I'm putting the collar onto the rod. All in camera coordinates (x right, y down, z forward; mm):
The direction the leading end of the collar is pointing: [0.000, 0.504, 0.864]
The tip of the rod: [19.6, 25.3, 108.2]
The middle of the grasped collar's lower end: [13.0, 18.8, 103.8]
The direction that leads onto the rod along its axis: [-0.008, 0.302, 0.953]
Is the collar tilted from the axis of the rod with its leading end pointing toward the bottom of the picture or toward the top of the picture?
down
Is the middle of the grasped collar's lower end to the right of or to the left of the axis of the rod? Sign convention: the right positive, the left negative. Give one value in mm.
-6.6
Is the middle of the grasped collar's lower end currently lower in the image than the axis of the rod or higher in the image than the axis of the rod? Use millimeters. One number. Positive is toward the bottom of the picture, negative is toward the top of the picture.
-4.9
